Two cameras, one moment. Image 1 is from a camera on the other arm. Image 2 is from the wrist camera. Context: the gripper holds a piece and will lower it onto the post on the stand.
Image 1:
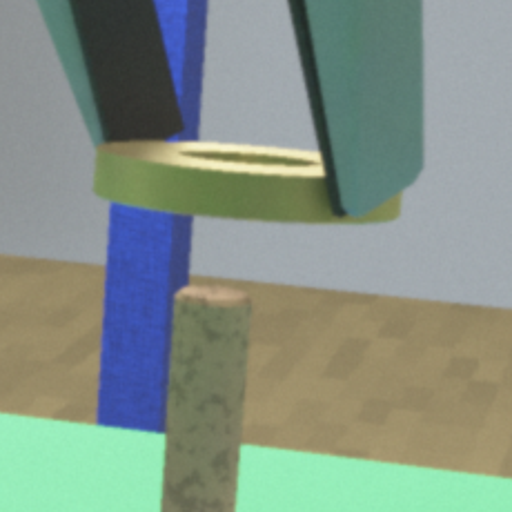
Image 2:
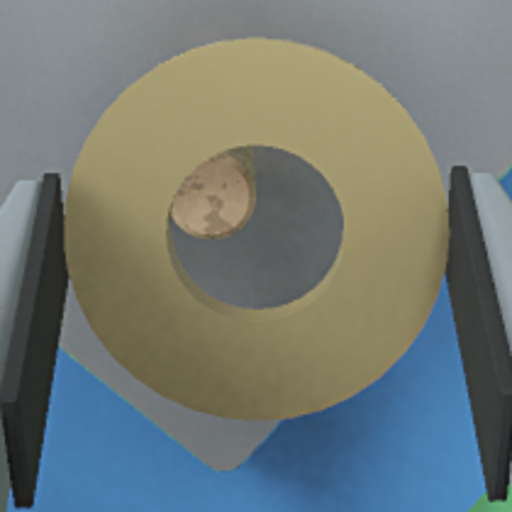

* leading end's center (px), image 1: (245, 204)
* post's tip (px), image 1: (213, 292)
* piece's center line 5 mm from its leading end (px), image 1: (248, 168)
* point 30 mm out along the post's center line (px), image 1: (229, 82)
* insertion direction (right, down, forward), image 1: [-0.05, 0.97, 0.23]
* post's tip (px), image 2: (211, 197)
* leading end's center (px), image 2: (257, 224)
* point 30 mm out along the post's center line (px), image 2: (206, 254)
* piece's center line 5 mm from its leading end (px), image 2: (255, 232)
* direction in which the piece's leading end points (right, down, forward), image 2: [0.03, -0.16, 0.99]
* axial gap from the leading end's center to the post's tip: 13.8 mm
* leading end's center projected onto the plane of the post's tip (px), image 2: (255, 200)
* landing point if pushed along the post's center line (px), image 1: (237, 300)
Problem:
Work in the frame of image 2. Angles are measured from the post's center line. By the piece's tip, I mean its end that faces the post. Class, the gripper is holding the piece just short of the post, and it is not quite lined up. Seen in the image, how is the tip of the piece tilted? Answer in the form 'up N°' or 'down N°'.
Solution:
down 3°
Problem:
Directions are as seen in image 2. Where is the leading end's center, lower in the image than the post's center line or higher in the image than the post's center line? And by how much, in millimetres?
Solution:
0.4 mm lower
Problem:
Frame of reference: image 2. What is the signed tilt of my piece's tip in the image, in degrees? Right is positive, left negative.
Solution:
2°
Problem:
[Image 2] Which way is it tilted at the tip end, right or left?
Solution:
right
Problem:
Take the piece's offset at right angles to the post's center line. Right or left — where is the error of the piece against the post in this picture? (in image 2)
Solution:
Right
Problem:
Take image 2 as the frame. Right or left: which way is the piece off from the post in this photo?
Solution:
It's off to the right.
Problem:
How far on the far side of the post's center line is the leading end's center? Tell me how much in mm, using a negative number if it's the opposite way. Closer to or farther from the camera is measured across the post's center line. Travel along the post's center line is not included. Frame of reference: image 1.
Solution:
-4.3
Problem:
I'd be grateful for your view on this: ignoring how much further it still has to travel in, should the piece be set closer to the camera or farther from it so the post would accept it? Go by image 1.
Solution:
farther
